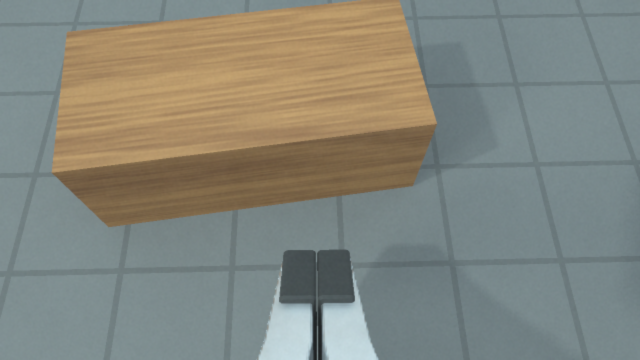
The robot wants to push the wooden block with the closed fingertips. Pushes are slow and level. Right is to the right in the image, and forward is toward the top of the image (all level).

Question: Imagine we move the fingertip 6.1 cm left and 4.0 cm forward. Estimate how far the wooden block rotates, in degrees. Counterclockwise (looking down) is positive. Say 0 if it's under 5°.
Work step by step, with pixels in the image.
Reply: The push goes from (316, 291) to (86, 141).
In the image, it goes mostly left.
The center of mass is at (250, 113). Projected to the push's height, it's at (247, 99).
The push's line passes below the center of mass.
Pushing left, below the center of mass, turns it clockwise.
Answer: -20

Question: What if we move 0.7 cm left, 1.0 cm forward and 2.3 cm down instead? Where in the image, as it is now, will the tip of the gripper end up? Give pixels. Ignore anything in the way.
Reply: (291, 277)

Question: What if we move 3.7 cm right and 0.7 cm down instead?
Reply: (469, 299)

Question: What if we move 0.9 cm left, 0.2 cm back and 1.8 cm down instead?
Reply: (281, 318)

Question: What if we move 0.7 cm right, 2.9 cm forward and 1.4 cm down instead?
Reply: (343, 201)

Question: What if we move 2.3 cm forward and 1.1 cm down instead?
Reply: (317, 217)
